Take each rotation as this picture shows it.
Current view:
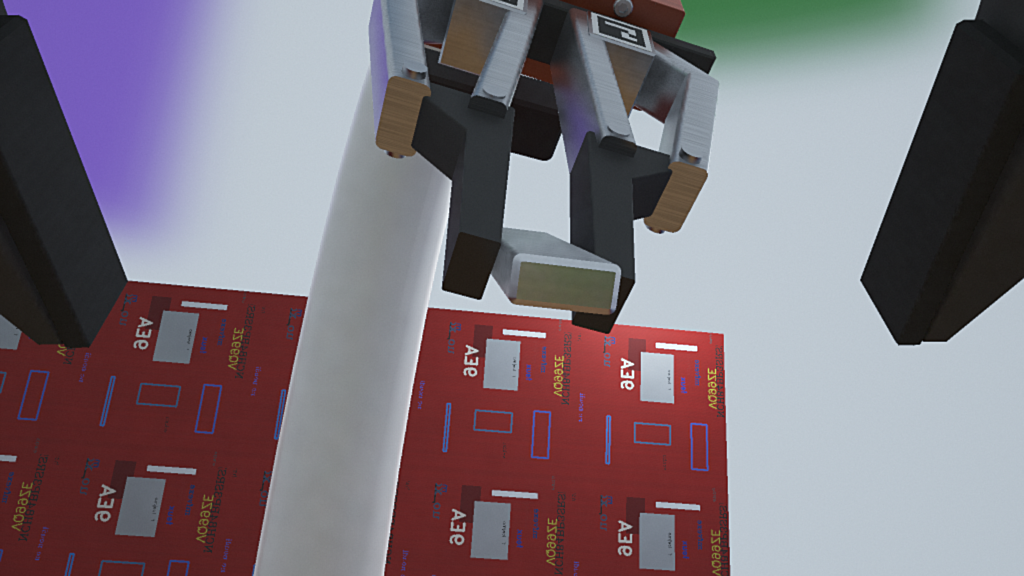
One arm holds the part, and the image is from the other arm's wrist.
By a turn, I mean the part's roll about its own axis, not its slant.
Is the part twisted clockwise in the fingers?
No

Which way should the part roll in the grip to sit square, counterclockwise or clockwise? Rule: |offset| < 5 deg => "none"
Clockwise
